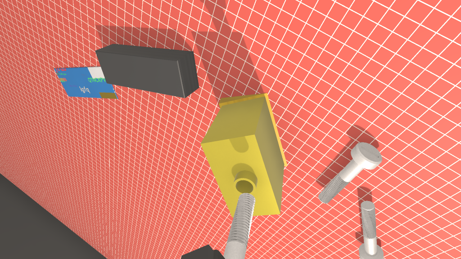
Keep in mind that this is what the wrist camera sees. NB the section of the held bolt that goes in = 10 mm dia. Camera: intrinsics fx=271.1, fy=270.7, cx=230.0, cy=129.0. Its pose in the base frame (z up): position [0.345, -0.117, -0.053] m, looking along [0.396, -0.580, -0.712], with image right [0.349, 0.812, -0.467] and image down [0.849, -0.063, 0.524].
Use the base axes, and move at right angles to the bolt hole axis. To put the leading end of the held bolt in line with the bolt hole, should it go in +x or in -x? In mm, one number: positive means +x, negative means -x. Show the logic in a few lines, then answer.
Move right ≈ -3.3 mm, along [0.49, 0.83, -0.25]
Move away from the camera ≈ 7.7 mm, along [0.87, -0.48, 0.13]
x: -3.3 × 0.49 + 7.7 × 0.87 = 5.1 mm
So: 5.1
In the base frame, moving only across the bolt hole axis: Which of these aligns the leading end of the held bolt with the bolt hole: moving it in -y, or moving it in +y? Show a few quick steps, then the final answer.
Move right ≈ -3.3 mm, along [0.49, 0.83, -0.25]
Move away from the camera ≈ 7.7 mm, along [0.87, -0.48, 0.13]
y: -3.3 × 0.83 + 7.7 × -0.48 = -6.4 mm
So: -y
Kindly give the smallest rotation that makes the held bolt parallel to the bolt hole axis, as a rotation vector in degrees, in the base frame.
[0, 0, 0]
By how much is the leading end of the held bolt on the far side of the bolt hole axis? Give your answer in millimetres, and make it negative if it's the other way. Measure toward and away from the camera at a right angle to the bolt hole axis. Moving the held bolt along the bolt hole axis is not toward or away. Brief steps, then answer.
Leading end at (247, 199), bolt hole at (244, 187)
Gap along the axis ≈ 17.1 mm
Pushed straight in, it lands at (251, 179)
Its miss has a component of 9.1 px toward the camera
Scale that way ≈ 1.18 px/mm
Offset = 9.1 / 1.18 = 7.7 mm
So: -7.7
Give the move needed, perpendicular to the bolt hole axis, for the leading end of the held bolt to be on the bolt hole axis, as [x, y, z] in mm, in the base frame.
[5.0, -6.4, 1.8]
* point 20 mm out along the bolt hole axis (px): (238, 210)
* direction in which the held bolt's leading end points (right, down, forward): [0.21, -0.50, 0.84]
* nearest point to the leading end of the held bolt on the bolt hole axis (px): (239, 206)
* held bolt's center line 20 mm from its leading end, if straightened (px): (240, 226)
